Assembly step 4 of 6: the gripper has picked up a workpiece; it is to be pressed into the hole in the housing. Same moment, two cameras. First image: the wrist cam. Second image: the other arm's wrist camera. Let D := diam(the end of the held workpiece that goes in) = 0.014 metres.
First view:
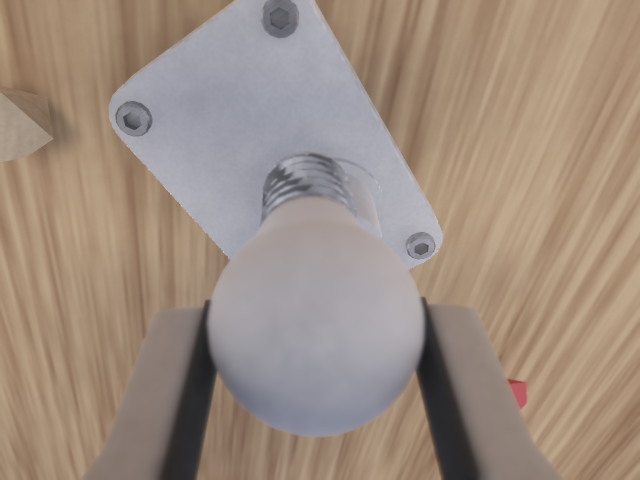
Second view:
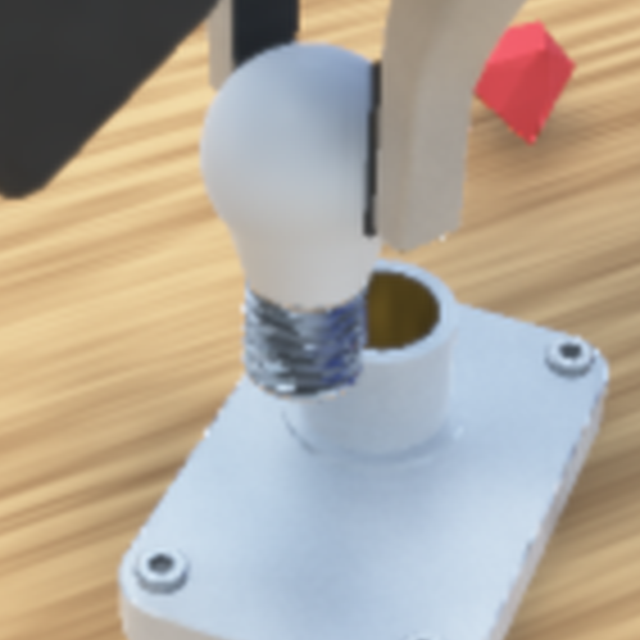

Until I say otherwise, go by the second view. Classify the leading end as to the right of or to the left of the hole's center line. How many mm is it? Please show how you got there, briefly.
Leading end at [303, 366], hole at [379, 309]
Gap along the axis ≈ 1.4 mm
Pushed straight in, it lands at [303, 375]
Its miss has a component of 73.8 px to the left
Scale that way ≈ 8.51 px/mm
Offset = 73.8 / 8.51 = 8.7 mm
So: 8.7 mm left
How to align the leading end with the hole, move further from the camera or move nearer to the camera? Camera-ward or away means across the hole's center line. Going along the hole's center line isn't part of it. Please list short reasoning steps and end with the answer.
The second view: leading end at [303, 366], hole at [379, 309]
The first view: leading end at [306, 189], hole at [332, 255]
Let g be the gap along the axis, d the offset away from the second view's camera, and s the offset to the right in the second view
s ≈ -8.7 mm
In the second view it looks -7.0 mm out along the axis: 0.76 g + 0.66 d + 0.02 s = -7.0
In the first view it looks -3.2 mm across the axis (right is positive): 0.75 d - 0.67 s = -3.2
Solving: g = 1.5 mm, d = -12.0 mm
So: Further
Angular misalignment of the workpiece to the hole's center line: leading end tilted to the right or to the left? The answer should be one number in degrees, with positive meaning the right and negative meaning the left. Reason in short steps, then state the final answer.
Leading end at [303, 366]
30 mm back along its center line: [310, 146]
If it were straight, that would be at [307, 154]
The difference has a component of 2.7 px to the right
At about 9.57 px/mm, that's 2.7 / 9.57 = 0.3 mm
Its tail end leans asin(0.3 / 30) = 1° that way, so its leading end points to the left
So: -1
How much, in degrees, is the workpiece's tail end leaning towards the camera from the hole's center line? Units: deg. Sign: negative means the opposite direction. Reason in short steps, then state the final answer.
Leading end at [303, 366]
30 mm back along its center line: [310, 146]
If it were straight, that would be at [307, 154]
The difference has a component of 8.8 px further from the camera
At about 5.72 px/mm, that's 8.8 / 5.72 = 1.5 mm
Its tail end leans asin(1.5 / 30) = 3° that way, so its leading end points nearer to the camera
So: -3
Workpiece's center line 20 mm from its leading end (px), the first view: [312, 270]
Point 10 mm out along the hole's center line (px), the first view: [334, 292]
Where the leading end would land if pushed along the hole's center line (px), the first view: [306, 184]
